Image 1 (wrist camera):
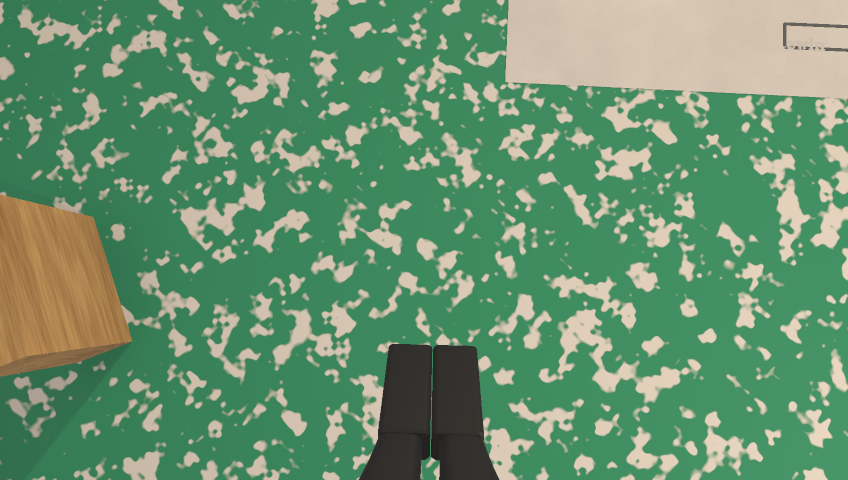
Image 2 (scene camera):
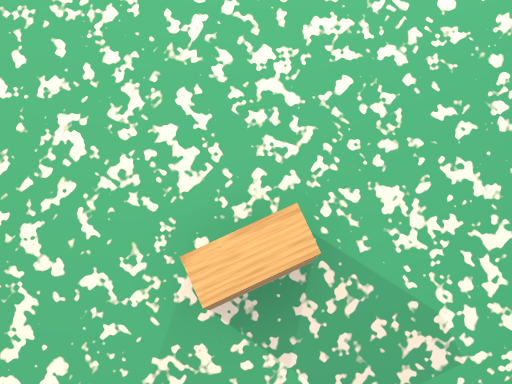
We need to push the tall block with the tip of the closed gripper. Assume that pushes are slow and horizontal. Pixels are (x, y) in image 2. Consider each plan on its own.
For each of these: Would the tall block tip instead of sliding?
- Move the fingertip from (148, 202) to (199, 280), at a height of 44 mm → No.
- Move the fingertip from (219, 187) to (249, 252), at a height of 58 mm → Yes.
